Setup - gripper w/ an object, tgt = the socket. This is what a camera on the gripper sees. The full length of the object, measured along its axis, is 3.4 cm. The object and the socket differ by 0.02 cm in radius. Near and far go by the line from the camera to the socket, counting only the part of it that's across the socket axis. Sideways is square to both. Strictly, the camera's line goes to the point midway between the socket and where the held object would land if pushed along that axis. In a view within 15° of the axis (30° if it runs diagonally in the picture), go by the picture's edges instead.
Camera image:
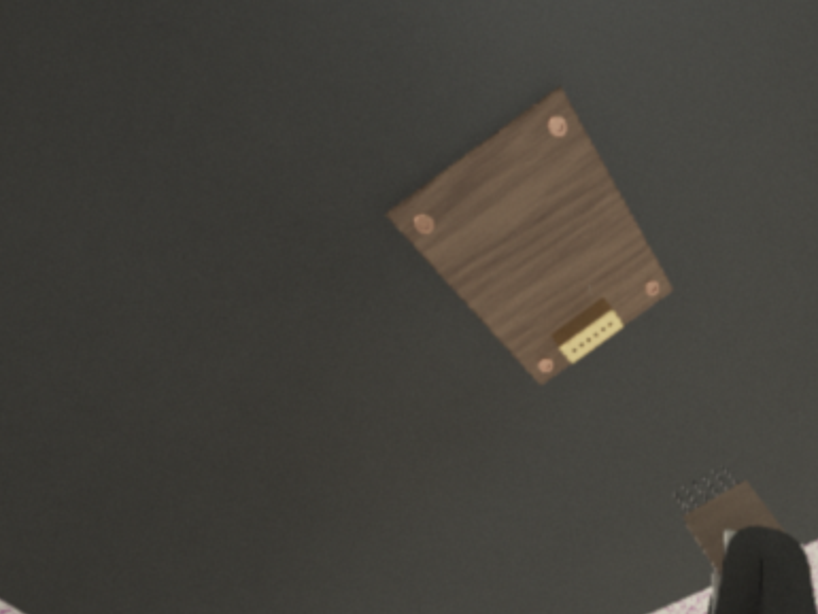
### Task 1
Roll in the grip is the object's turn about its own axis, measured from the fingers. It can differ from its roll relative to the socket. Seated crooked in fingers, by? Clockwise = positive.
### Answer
-26°
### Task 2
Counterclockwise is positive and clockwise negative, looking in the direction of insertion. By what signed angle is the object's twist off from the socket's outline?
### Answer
-11°
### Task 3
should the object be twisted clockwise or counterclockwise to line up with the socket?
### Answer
counterclockwise
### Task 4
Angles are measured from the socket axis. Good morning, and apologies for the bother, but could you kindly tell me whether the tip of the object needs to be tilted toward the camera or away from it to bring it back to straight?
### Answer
Away
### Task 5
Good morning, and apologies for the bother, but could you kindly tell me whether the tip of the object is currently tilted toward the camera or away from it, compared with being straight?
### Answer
Toward
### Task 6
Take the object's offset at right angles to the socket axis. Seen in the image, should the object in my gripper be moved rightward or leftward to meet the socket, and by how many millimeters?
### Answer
Leftward, 1.7 mm
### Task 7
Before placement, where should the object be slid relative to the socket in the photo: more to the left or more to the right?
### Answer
It should be slid more to the left.
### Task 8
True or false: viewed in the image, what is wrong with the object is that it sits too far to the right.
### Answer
True
